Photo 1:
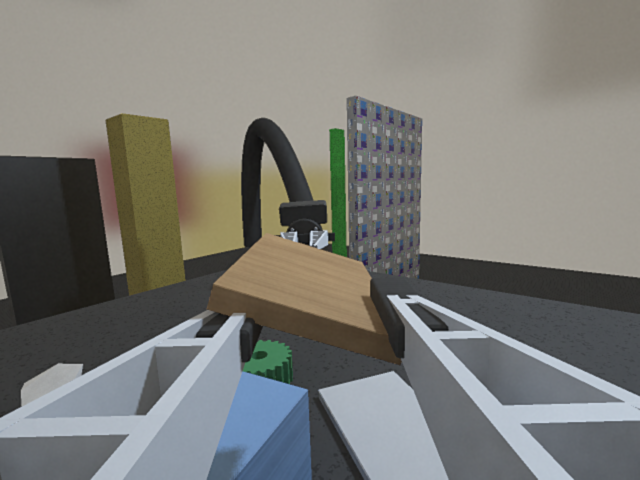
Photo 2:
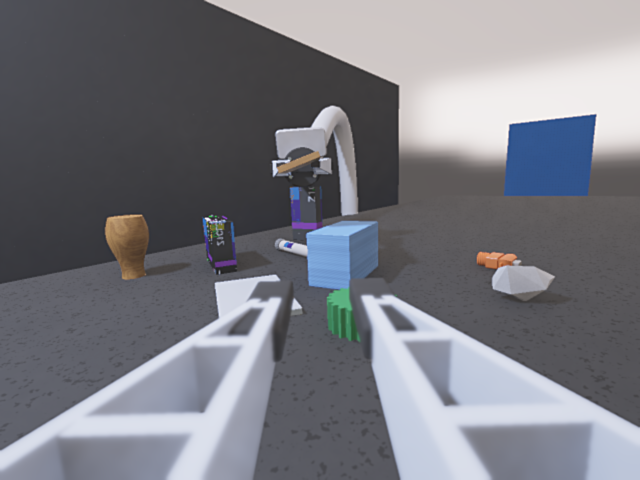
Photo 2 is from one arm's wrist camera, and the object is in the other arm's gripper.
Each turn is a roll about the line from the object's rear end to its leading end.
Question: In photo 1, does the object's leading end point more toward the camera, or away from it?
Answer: away

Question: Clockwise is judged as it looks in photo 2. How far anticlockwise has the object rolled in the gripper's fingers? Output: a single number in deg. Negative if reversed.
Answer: +19

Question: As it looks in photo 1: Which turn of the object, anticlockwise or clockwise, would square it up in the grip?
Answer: anticlockwise
